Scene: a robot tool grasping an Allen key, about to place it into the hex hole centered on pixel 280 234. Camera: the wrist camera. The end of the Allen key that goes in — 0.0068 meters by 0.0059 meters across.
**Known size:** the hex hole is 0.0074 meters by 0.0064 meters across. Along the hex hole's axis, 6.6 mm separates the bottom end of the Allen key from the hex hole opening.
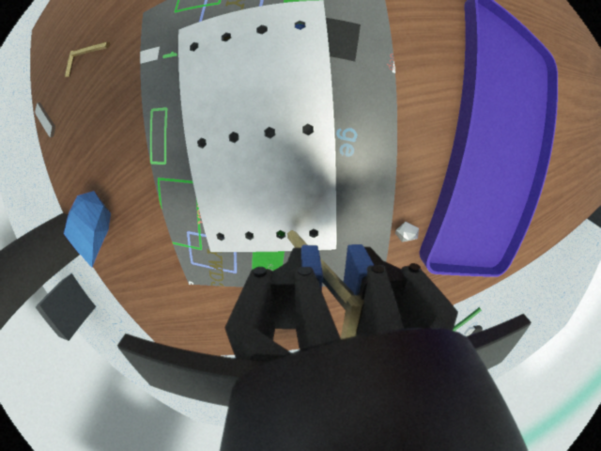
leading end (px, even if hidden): [291, 234]
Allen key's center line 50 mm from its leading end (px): [328, 277]
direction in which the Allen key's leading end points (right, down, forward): [-0.35, -0.33, 0.87]
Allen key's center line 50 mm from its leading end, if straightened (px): [282, 289]
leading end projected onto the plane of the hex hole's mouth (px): [292, 229]

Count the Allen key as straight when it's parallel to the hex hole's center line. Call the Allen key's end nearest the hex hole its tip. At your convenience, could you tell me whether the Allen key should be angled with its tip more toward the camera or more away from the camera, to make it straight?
Toward

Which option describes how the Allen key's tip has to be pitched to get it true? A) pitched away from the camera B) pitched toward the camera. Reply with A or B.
B

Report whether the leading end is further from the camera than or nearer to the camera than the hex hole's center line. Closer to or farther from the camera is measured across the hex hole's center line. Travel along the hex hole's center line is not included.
nearer

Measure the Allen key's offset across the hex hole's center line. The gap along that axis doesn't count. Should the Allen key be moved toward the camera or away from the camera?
away from the camera

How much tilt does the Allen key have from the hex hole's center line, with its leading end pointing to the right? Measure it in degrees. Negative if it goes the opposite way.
-22

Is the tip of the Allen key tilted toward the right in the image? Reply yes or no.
no
